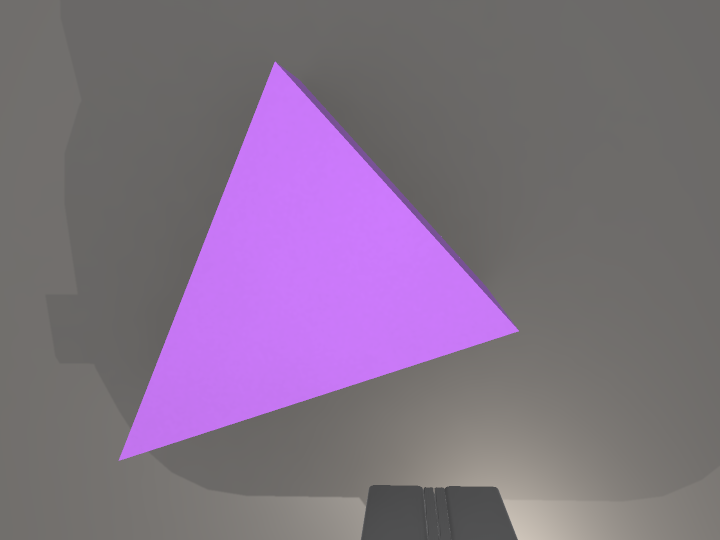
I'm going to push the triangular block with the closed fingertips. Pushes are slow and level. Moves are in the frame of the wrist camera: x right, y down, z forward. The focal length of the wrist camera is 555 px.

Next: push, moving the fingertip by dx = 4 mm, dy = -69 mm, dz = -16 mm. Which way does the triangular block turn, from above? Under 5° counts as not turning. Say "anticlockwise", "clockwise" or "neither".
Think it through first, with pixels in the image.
The push goes from [430, 527] to [469, 112].
In the image, it goes mostly up.
The center of mass is at [309, 275].
The push's line passes right of the center of mass.
Pushing up, right of the center of mass, turns it counterclockwise.
Answer: anticlockwise
